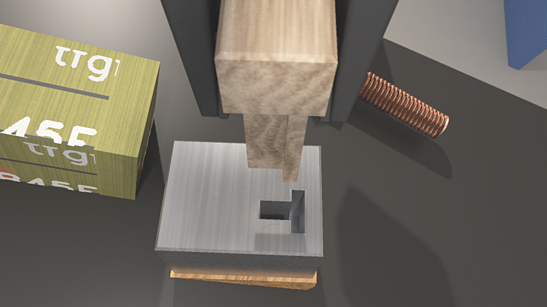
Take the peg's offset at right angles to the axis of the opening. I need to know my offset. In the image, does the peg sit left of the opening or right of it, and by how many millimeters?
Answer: Left of it, 4.4 mm
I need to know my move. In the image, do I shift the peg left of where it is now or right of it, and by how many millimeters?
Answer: Right of it, 4.4 mm
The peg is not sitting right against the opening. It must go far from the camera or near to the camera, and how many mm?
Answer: Near to the camera, by 10.8 mm.
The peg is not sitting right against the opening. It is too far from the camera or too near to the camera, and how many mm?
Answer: Too far from the camera, by 10.8 mm.
